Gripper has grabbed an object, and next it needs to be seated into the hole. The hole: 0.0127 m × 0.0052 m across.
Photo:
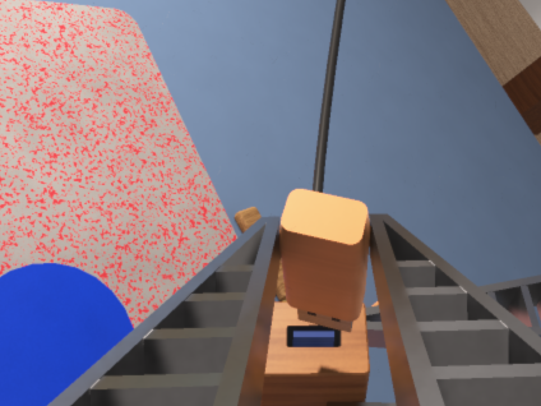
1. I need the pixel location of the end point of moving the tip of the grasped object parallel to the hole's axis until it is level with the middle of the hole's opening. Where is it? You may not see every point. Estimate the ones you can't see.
(325, 341)

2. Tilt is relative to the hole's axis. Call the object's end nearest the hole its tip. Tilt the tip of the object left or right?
Left

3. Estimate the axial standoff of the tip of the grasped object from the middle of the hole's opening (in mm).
10

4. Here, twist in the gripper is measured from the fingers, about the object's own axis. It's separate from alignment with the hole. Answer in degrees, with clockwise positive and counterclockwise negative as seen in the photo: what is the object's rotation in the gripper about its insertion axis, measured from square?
+15°

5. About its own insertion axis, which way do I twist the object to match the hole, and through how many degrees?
Counterclockwise, through 15 degrees.

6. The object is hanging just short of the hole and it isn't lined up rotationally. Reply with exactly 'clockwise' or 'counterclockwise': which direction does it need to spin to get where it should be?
counterclockwise

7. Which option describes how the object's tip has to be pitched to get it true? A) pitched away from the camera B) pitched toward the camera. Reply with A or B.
B

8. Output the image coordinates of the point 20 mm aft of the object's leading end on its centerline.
(325, 277)

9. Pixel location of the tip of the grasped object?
(326, 316)

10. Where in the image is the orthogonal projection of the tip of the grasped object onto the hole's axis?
(314, 311)

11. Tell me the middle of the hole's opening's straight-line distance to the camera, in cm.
16.6 cm

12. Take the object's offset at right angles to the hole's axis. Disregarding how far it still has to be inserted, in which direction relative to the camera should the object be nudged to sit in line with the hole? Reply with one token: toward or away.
away

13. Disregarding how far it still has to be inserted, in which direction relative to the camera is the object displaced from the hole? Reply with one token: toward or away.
toward

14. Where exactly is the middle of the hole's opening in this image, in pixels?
(313, 336)
